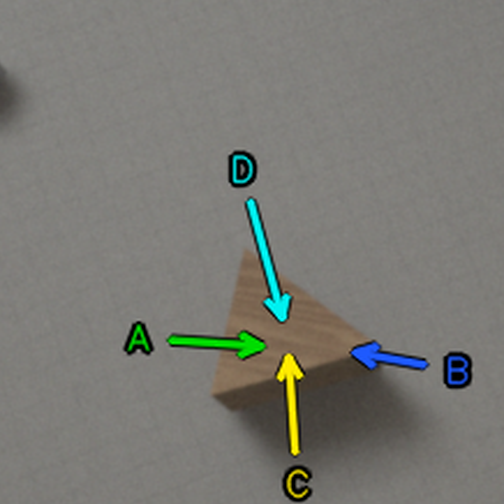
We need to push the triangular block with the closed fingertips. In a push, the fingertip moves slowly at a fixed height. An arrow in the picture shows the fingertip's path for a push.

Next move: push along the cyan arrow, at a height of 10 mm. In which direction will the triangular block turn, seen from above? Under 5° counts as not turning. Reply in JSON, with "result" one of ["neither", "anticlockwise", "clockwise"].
{"result": "anticlockwise"}
